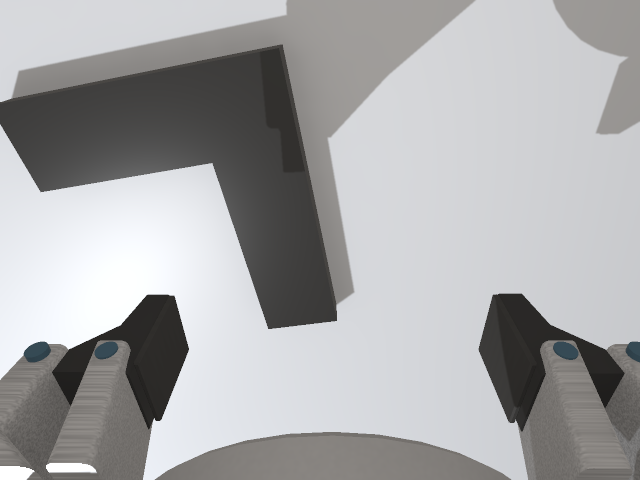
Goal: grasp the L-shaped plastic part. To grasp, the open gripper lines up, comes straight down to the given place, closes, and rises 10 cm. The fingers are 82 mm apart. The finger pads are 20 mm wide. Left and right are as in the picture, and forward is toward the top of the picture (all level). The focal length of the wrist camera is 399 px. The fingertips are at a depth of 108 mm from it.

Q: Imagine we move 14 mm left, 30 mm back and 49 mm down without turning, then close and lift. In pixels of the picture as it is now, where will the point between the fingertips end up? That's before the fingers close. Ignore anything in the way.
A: (295, 292)

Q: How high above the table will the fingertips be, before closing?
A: 6 mm

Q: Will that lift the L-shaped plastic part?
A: Yes

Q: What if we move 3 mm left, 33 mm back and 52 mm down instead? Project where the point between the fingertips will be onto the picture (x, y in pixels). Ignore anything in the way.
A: (322, 294)

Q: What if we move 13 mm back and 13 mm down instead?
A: (331, 324)

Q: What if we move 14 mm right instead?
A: (384, 323)

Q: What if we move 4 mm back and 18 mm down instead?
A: (331, 291)
